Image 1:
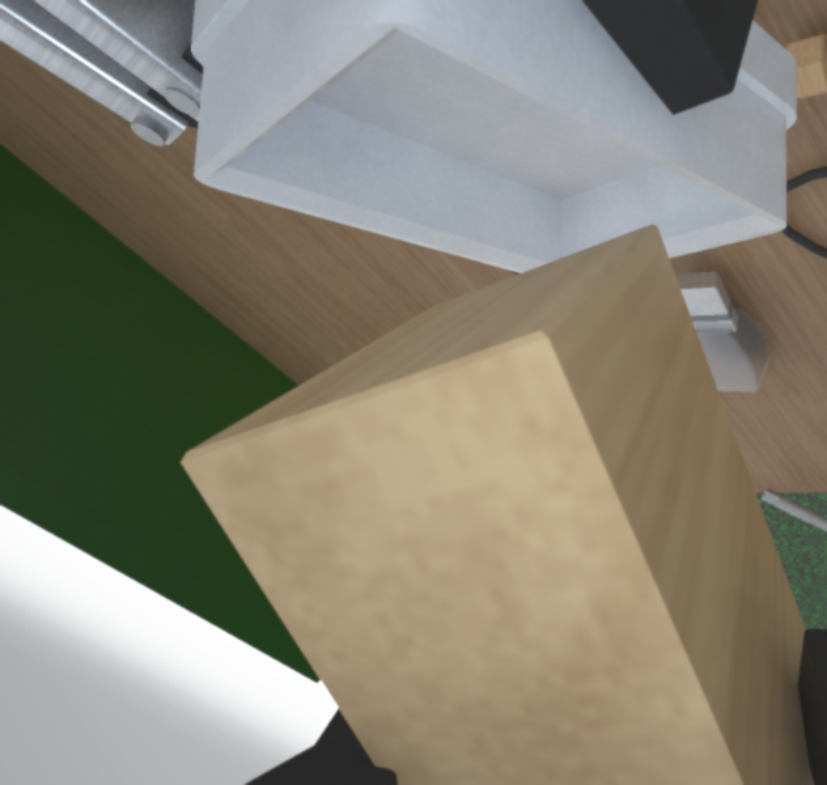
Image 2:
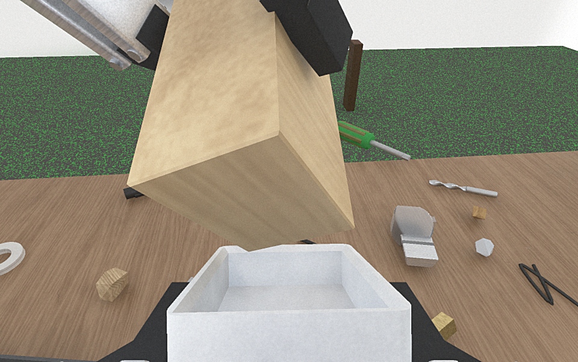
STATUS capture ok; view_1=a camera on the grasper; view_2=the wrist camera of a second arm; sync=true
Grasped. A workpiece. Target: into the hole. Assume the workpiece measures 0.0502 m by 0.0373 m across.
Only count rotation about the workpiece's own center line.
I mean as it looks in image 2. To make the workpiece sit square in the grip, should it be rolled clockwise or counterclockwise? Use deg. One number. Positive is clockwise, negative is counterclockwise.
-11
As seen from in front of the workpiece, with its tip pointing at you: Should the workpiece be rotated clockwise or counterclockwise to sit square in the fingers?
counterclockwise
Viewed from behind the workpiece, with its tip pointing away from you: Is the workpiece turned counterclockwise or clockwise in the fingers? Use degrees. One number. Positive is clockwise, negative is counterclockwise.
-11
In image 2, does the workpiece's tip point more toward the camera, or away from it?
toward
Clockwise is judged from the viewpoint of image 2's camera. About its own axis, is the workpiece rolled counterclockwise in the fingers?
no
